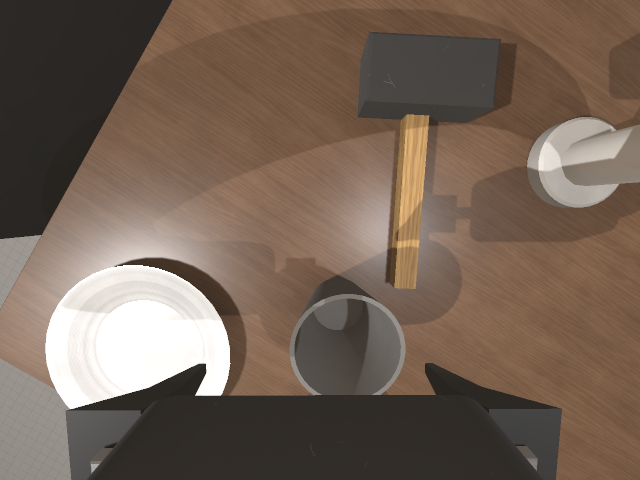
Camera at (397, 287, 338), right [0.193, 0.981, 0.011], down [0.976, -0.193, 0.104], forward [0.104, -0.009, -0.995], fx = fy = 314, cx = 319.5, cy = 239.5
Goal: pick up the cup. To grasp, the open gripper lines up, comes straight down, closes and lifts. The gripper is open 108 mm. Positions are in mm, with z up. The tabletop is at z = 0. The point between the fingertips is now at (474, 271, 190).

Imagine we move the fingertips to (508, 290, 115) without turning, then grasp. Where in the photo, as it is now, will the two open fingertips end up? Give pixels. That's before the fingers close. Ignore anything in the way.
(276, 354) and (421, 353)

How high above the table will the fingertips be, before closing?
115 mm

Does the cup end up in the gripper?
No.

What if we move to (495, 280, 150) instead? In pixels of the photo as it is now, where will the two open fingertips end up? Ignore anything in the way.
(249, 364) and (421, 363)

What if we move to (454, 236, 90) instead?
(200, 289) and (335, 289)
